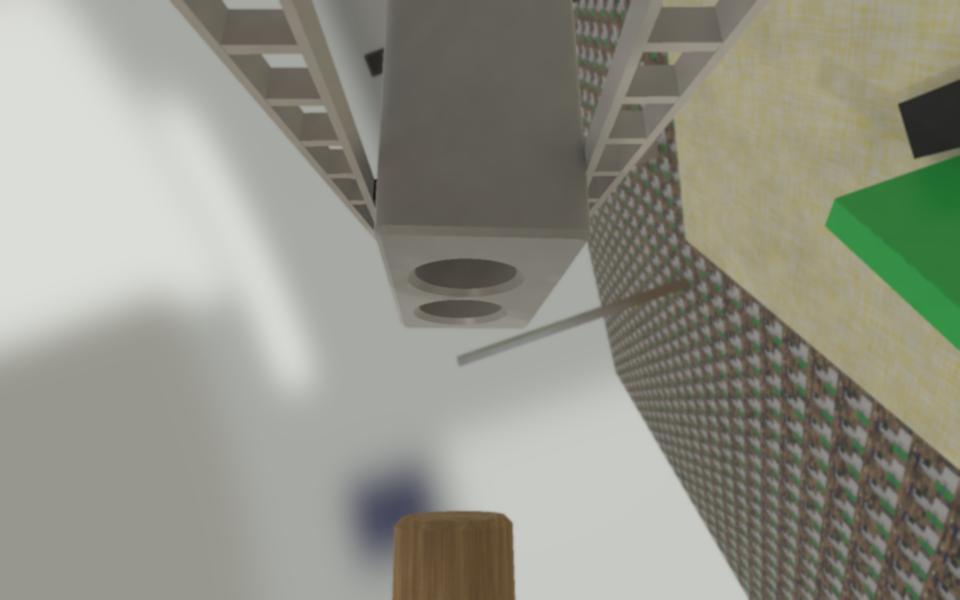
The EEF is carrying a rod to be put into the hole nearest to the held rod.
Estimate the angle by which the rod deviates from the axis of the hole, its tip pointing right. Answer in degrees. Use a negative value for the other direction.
0
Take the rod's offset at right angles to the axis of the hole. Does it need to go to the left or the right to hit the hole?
right
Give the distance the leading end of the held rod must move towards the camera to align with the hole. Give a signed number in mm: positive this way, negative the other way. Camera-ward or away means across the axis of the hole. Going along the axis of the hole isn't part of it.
-5.2
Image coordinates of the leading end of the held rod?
[453, 515]
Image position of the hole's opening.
[466, 279]
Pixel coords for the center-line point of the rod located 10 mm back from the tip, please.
[454, 563]
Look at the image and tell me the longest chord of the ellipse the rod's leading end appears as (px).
103 px
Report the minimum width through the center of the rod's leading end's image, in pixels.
10 px
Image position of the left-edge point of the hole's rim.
[414, 279]
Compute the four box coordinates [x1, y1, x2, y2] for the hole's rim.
[414, 261, 517, 295]
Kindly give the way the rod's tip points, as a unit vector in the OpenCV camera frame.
[-0.02, -0.95, 0.30]
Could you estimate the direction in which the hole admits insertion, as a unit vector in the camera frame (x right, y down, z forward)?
[-0.01, -0.96, 0.29]
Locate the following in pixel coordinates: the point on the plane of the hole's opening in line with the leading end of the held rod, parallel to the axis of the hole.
[455, 273]
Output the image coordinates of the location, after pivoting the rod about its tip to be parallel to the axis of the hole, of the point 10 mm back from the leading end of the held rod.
[453, 563]
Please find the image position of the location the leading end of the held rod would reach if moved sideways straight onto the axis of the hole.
[466, 512]
